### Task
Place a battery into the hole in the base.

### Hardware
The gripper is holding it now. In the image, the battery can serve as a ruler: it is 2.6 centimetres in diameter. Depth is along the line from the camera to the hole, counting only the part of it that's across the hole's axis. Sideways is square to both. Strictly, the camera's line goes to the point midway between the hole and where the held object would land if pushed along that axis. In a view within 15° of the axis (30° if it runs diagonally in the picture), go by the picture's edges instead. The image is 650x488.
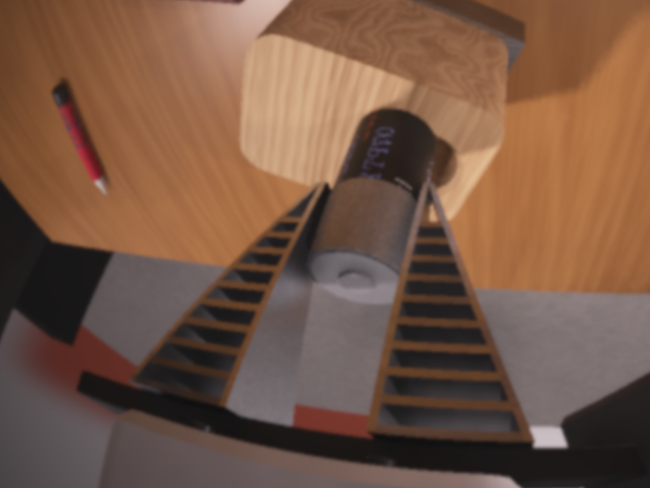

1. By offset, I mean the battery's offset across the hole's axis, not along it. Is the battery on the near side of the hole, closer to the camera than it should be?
Yes
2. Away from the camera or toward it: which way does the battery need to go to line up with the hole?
away
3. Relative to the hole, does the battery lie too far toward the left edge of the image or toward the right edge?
It lies too far toward the left edge.
